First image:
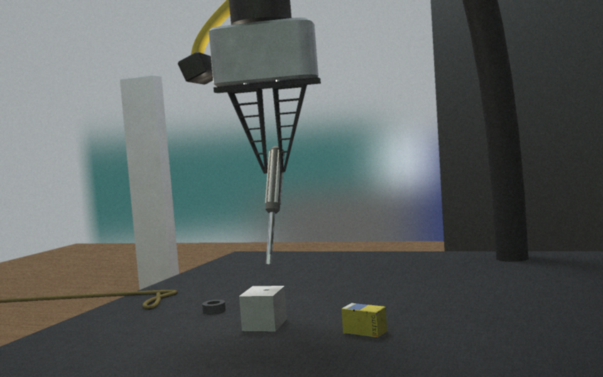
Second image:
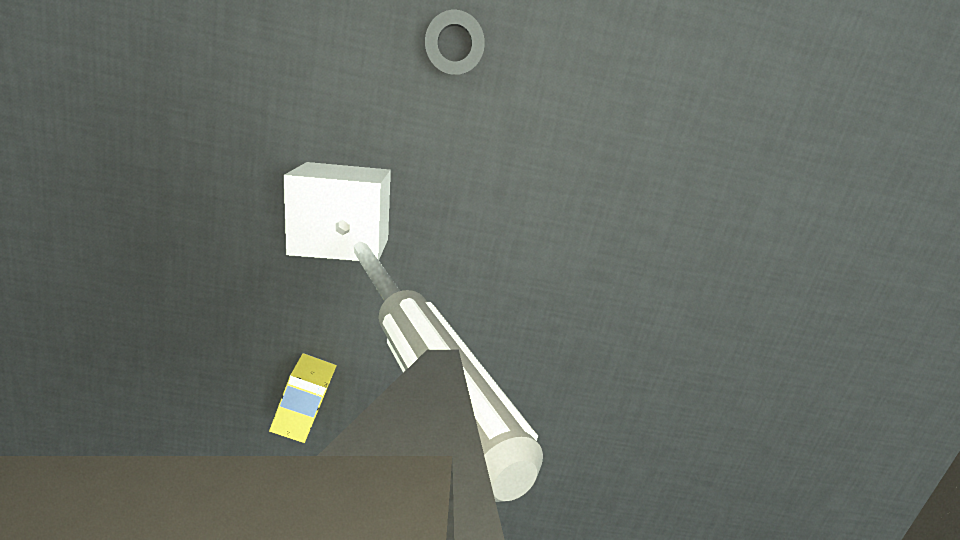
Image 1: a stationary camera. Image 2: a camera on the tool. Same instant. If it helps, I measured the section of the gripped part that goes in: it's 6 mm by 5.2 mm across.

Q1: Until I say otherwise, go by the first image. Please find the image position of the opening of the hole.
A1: (266, 289)

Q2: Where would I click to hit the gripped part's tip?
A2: (268, 264)

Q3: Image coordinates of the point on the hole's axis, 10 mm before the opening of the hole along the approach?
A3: (265, 280)

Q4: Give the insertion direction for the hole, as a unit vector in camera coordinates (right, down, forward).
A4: [0.07, 0.99, 0.07]

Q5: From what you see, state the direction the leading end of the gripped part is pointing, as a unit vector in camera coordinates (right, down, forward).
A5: [-0.06, 0.95, -0.29]

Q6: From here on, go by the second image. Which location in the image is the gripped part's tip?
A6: (360, 247)

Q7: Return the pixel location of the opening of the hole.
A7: (342, 228)

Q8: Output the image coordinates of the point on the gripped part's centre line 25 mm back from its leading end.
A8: (376, 271)

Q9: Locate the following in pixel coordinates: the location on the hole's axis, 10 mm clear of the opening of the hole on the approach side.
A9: (337, 234)

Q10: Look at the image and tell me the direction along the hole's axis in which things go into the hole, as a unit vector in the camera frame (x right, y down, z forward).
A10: [-0.04, -0.36, 0.93]

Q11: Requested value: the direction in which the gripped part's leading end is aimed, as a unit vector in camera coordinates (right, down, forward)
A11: [-0.41, -0.38, 0.83]

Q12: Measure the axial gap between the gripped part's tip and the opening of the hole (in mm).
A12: 23.7

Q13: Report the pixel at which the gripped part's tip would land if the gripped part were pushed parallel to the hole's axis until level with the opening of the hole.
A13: (369, 231)

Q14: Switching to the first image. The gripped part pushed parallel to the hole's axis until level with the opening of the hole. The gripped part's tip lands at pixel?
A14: (270, 286)

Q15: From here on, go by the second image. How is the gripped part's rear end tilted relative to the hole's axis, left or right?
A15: right

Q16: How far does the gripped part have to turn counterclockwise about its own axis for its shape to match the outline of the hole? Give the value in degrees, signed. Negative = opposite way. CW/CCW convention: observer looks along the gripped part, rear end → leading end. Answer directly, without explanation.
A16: -6

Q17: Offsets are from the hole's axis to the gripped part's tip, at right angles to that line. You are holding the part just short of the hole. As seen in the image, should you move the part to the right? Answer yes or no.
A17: No

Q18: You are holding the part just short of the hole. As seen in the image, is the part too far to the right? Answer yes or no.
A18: Yes

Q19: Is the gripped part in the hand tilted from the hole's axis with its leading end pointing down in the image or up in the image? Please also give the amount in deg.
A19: 4° up

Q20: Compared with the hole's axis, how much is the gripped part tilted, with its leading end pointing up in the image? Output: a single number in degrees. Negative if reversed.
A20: 4

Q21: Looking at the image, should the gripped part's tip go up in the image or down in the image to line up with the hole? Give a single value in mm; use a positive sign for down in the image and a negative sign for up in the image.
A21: -1.5

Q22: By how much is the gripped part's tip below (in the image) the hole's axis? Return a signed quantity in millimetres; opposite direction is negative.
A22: 1.5

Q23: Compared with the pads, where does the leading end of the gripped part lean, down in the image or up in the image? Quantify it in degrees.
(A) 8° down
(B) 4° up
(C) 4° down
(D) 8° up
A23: B
